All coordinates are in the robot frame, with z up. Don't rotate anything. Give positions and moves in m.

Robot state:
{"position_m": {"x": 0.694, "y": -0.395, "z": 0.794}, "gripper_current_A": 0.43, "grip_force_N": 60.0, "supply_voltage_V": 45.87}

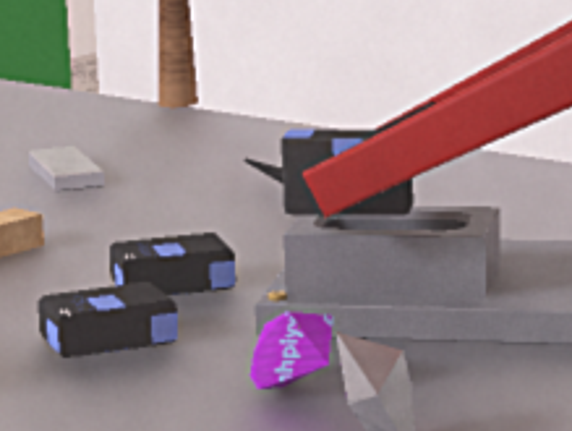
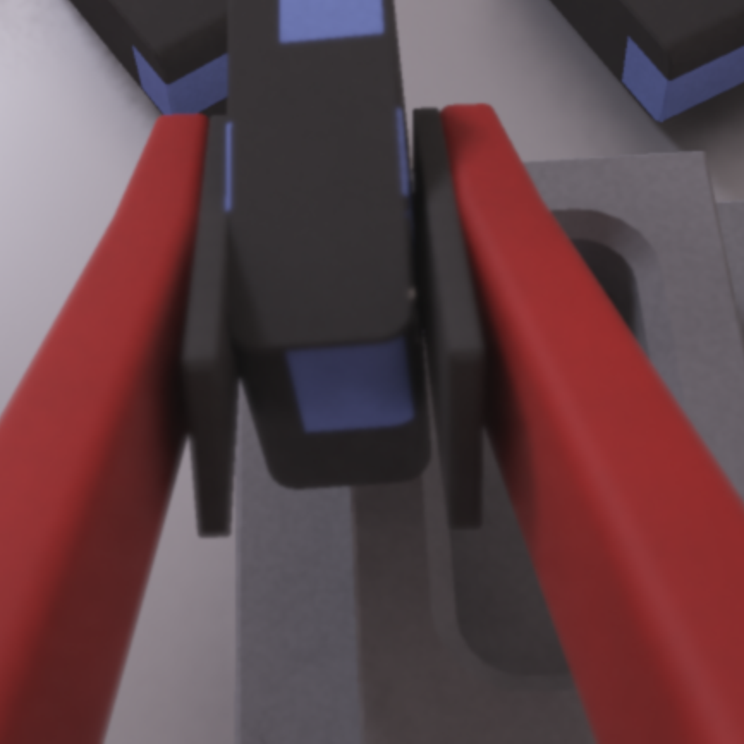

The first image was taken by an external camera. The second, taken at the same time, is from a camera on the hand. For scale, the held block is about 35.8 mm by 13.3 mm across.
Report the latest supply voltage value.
45.87 V
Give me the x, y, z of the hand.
{"x": 0.694, "y": -0.395, "z": 0.794}
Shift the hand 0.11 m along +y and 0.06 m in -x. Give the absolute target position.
{"x": 0.634, "y": -0.285, "z": 0.794}
